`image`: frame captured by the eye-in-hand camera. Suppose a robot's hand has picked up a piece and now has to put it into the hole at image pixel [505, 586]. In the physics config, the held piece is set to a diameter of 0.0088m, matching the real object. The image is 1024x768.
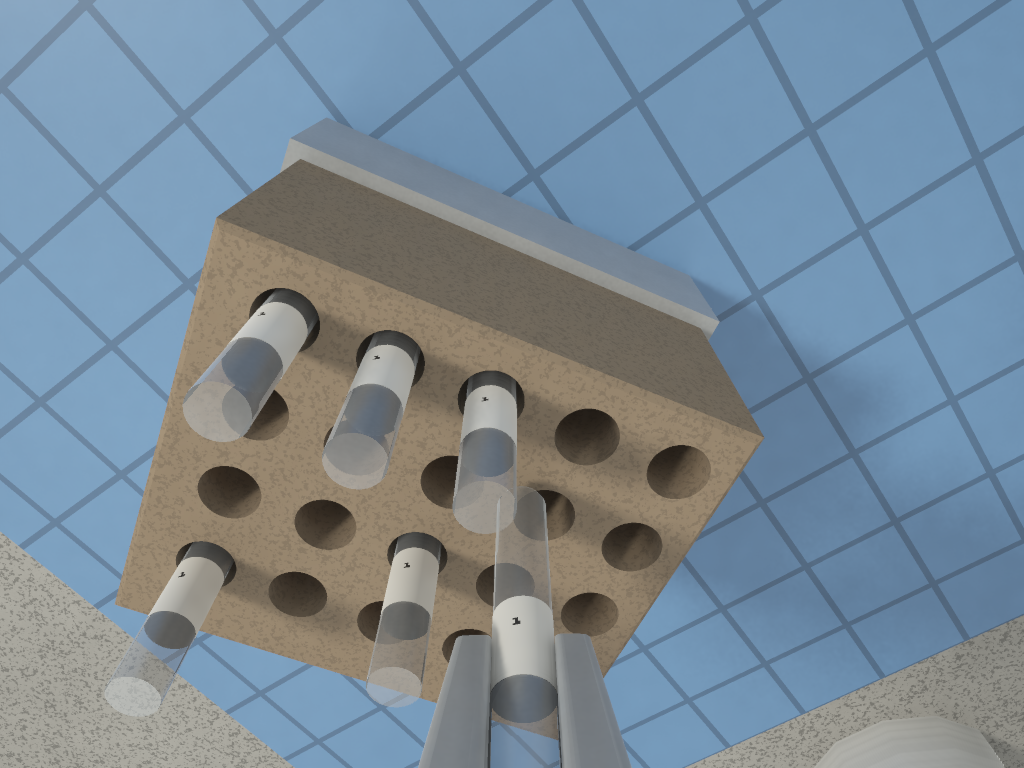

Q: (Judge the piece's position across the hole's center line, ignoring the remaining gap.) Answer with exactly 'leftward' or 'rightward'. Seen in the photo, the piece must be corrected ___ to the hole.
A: leftward
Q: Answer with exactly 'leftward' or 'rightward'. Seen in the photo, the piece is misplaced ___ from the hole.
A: rightward
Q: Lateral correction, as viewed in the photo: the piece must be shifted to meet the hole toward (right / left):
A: Left
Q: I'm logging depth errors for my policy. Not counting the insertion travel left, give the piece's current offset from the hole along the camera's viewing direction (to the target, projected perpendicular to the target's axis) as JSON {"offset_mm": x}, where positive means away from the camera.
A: {"offset_mm": -22.3}
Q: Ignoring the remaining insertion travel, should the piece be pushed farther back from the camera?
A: Yes.
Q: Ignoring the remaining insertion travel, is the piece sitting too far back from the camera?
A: No.
